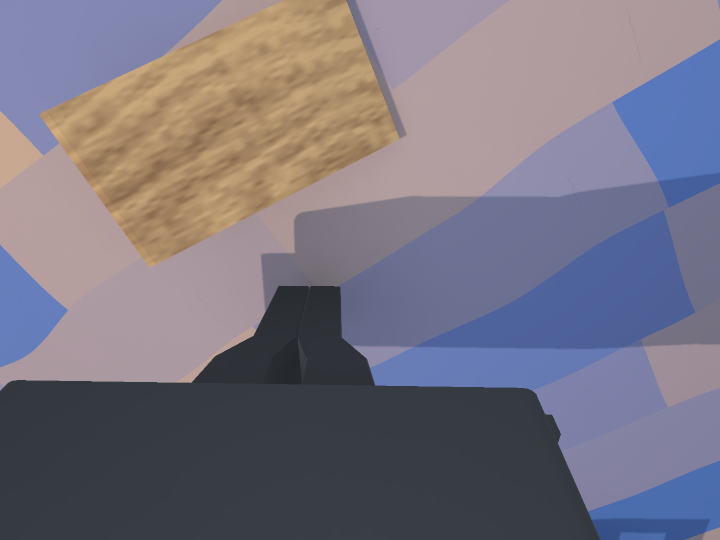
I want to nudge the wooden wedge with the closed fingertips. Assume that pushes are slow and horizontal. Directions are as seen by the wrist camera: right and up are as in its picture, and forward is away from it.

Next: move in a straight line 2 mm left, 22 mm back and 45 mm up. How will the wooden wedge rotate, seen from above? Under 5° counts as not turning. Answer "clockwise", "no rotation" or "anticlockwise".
anticlockwise

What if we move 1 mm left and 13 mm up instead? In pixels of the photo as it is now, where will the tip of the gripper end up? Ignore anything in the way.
[309, 272]
